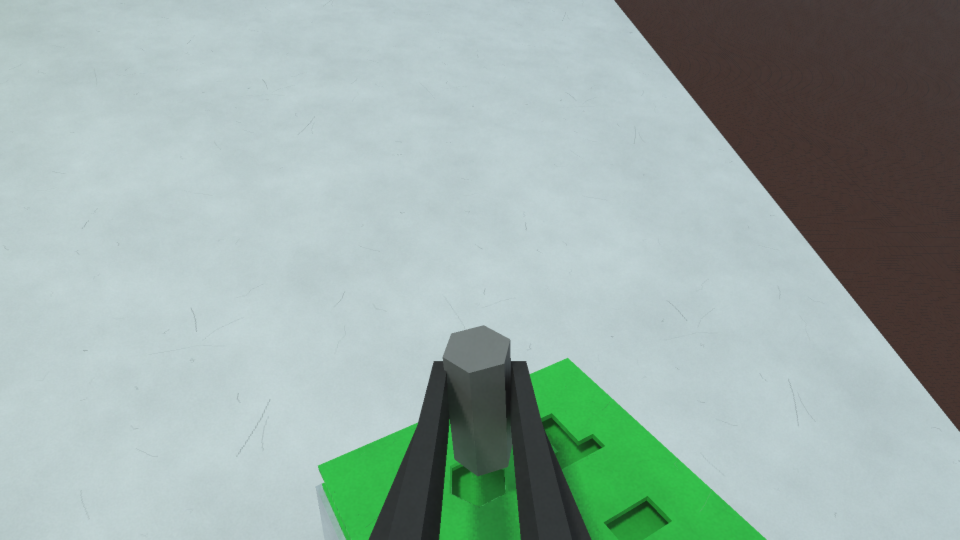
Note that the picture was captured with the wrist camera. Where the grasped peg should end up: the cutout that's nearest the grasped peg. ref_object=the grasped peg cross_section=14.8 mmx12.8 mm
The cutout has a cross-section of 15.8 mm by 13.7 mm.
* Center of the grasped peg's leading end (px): (484, 450)
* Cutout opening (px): (478, 478)
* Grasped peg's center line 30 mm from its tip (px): (477, 357)
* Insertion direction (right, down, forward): [0.00, 0.84, 0.54]
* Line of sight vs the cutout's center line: 38°
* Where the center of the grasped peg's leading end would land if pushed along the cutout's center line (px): (483, 491)
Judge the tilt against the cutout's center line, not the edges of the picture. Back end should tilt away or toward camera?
away
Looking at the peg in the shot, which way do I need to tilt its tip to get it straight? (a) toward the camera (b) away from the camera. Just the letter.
a
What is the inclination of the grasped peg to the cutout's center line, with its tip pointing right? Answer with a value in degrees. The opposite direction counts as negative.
3
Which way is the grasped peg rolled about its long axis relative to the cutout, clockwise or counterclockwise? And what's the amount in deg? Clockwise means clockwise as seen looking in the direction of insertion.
Clockwise, 13°
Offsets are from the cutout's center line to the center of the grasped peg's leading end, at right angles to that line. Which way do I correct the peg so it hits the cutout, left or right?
left
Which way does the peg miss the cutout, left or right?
right
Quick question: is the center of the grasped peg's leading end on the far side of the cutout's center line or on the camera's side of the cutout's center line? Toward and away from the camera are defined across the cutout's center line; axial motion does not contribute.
Camera's side
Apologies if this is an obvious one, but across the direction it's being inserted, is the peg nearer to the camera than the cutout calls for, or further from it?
nearer
